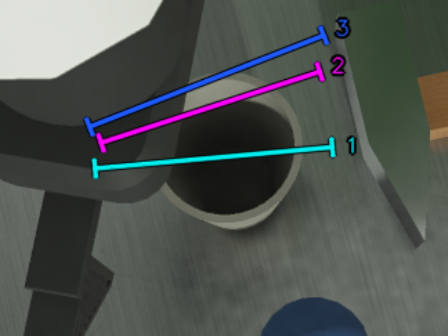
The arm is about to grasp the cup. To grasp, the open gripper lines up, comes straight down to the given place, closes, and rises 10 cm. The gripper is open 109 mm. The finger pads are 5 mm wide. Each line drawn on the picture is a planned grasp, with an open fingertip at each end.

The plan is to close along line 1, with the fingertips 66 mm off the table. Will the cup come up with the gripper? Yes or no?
Yes
